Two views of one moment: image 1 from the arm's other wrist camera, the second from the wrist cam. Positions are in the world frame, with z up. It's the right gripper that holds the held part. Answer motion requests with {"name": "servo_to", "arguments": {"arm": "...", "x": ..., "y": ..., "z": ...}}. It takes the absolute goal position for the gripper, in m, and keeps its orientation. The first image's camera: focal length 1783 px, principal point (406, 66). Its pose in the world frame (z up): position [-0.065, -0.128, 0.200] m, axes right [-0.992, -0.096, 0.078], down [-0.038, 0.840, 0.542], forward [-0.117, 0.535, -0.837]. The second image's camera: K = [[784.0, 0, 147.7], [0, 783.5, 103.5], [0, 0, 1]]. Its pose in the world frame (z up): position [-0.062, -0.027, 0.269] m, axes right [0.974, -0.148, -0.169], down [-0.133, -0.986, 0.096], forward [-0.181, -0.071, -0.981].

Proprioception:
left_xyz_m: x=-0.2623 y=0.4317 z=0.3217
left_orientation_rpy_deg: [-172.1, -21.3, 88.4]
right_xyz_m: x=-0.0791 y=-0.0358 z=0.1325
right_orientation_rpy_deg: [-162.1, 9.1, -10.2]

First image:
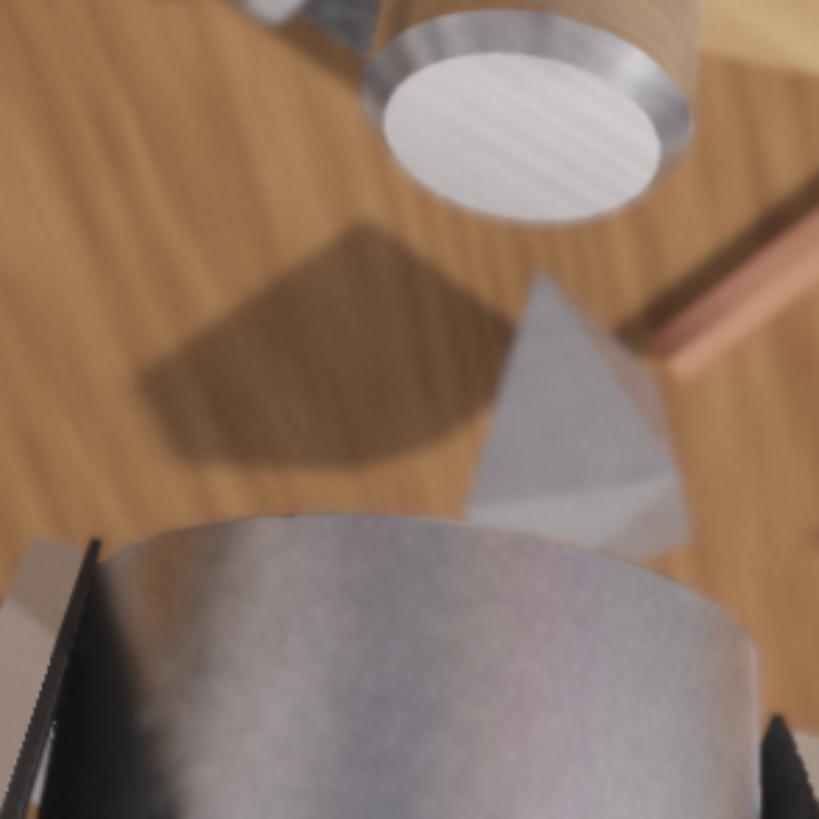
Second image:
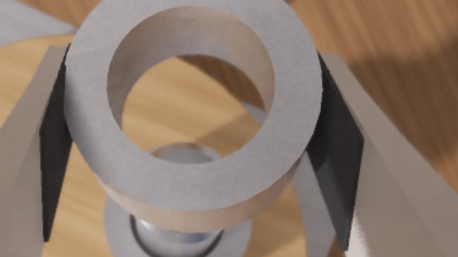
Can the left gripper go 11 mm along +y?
{"name": "servo_to", "arguments": {"arm": "left", "x": -0.2623, "y": 0.4427, "z": 0.3217}}
